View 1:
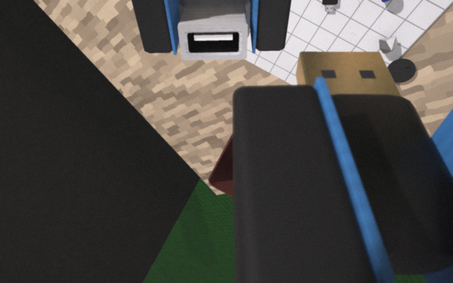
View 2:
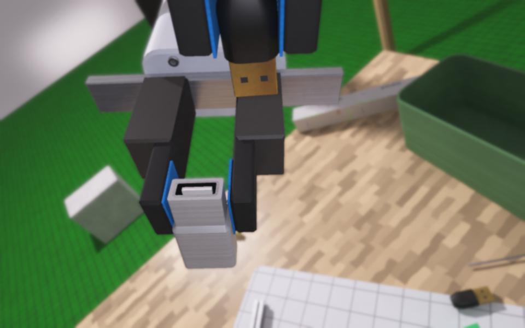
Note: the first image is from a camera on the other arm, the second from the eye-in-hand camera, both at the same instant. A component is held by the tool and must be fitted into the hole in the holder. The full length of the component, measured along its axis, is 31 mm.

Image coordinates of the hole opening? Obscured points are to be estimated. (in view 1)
[213, 42]

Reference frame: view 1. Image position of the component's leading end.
[335, 63]

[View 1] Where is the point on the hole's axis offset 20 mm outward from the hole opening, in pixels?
[210, 85]

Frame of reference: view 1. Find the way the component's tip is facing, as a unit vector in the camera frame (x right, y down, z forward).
[0.04, -0.77, 0.64]

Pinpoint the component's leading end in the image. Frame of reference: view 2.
[256, 90]

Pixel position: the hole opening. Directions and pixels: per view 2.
[196, 188]

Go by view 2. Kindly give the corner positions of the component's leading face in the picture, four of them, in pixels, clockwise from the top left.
[235, 87], [277, 84], [277, 94], [234, 97]

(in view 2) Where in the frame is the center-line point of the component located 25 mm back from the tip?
[245, 3]

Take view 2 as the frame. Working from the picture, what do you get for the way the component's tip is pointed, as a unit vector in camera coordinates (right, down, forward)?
[0.08, 0.64, 0.77]

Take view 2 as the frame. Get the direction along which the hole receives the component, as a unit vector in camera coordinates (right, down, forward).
[0.04, 0.74, 0.67]

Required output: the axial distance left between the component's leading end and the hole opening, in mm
29.2 mm

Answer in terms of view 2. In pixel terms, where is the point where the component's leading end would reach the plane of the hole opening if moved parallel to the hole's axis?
[260, 167]

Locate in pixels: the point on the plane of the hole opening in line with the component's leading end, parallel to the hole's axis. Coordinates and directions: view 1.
[301, 1]

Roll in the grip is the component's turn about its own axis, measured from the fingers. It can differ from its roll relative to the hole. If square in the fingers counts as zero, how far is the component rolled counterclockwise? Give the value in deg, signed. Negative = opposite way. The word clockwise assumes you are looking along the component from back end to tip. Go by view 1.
0.3

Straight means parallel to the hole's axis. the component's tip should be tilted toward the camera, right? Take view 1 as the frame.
no

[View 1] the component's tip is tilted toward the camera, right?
yes

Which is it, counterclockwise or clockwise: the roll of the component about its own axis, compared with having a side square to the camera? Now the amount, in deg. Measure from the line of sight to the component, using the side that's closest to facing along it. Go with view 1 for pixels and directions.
Clockwise, 27.2°

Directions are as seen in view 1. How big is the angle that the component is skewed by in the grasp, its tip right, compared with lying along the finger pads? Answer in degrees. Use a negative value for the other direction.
3.2

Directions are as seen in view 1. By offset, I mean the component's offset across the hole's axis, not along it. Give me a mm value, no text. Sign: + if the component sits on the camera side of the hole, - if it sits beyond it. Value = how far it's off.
4.3

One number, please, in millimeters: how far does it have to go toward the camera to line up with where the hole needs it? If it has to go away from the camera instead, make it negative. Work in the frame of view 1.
-4.3 mm

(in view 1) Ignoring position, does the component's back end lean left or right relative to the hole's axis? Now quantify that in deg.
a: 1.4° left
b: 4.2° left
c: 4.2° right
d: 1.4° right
b

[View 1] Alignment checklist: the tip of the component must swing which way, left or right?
left
